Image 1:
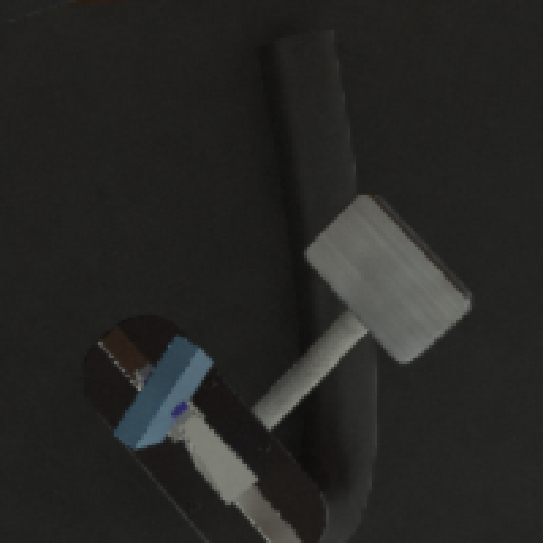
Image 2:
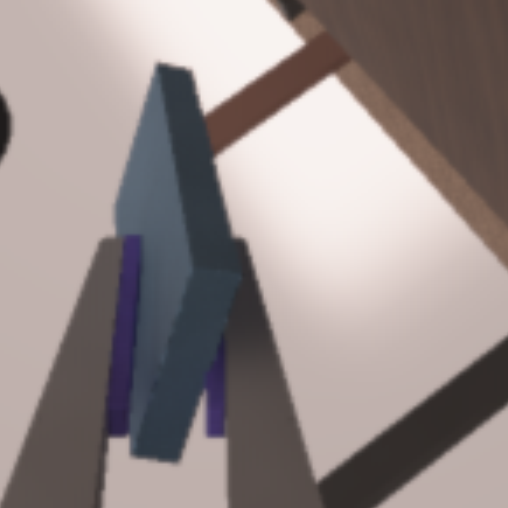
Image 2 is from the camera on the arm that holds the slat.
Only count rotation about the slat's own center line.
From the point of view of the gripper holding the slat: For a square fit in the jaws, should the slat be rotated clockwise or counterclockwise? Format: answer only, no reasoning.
counterclockwise
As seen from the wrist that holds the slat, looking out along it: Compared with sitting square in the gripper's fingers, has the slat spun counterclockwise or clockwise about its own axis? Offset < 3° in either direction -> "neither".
clockwise
